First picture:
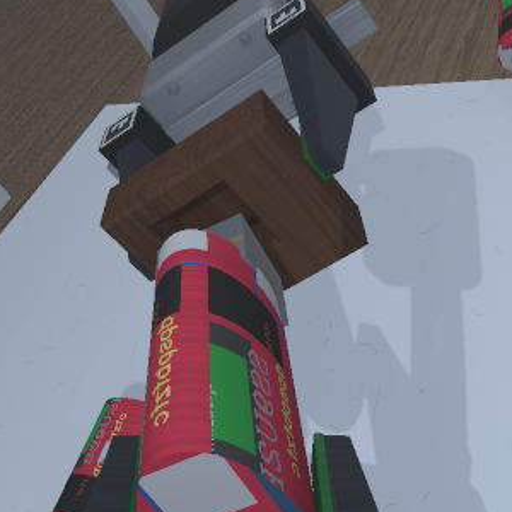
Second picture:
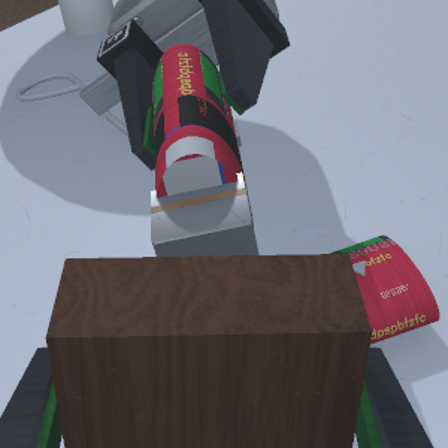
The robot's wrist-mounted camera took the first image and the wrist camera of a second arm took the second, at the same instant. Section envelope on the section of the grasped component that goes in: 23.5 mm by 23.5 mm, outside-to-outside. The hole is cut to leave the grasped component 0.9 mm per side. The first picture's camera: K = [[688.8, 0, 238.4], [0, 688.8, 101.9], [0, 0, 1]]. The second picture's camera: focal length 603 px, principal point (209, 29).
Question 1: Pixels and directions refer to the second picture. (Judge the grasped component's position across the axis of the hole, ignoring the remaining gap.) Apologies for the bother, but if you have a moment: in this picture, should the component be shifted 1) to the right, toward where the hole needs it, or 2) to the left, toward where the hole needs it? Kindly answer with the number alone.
1

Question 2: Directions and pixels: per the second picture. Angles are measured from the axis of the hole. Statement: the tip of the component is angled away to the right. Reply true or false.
true

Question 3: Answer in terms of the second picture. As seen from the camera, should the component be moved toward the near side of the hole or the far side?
far

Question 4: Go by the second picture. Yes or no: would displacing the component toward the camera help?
No
